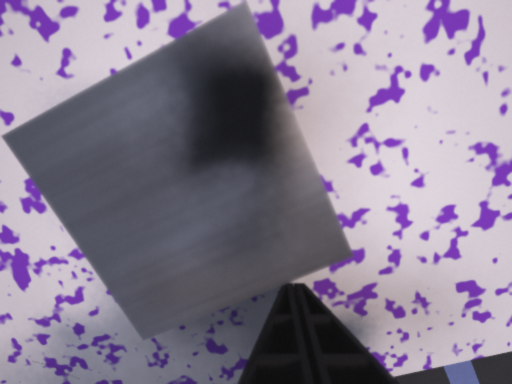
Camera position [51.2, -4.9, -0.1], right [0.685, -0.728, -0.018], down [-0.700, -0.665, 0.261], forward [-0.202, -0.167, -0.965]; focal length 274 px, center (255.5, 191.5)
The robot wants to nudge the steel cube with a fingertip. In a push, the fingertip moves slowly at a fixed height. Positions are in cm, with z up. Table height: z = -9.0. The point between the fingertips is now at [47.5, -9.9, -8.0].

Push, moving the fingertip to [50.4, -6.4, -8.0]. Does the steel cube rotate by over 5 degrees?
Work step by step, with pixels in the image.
The push goes from [293, 306] to [280, 173].
In the image, it goes mostly up.
The center of mass is at [209, 173]. Projected to the push's height, it's at [217, 165].
The push's line passes right of the center of mass.
Pushing up, right of the center of mass, turns it counterclockwise.
Answer: Yes.

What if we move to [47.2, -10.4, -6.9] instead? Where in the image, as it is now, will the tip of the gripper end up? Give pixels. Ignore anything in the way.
[303, 346]

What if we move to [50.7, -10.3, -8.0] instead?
[374, 250]
